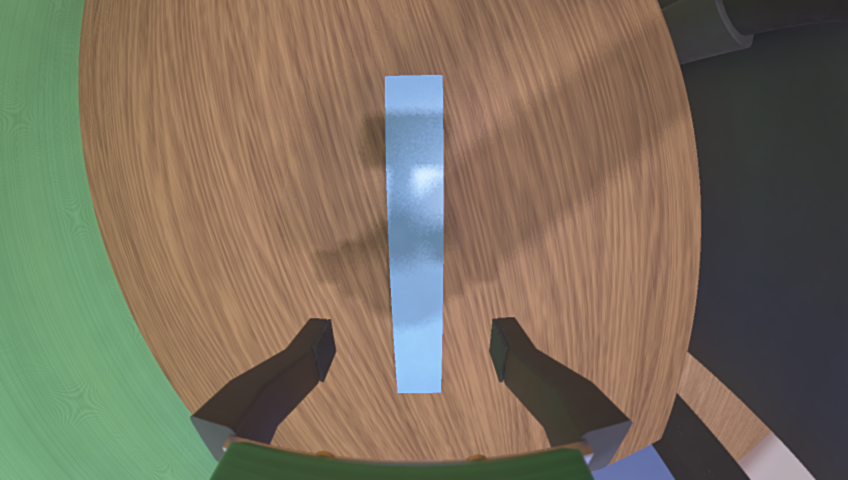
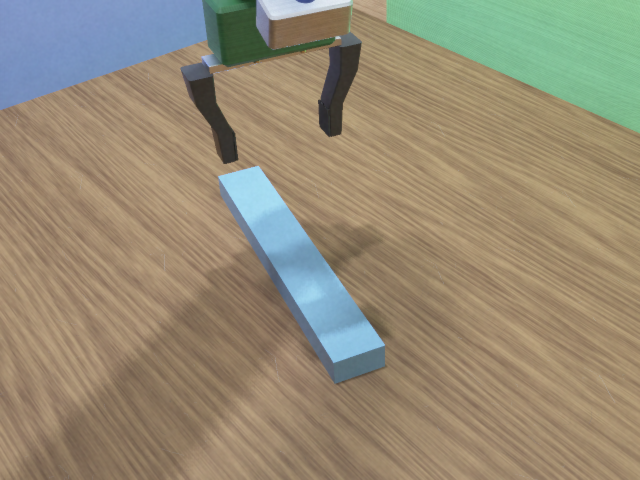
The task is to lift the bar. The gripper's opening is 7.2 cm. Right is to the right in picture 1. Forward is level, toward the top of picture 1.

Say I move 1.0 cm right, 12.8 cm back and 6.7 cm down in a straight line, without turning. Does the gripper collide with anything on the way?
No.
